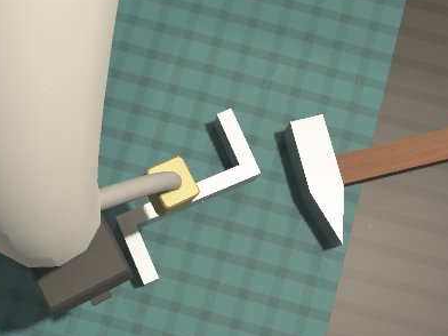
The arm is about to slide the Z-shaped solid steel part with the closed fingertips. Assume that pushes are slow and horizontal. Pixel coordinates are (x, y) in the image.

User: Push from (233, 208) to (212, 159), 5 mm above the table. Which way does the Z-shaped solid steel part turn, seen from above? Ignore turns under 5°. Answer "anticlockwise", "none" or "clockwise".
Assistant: anticlockwise
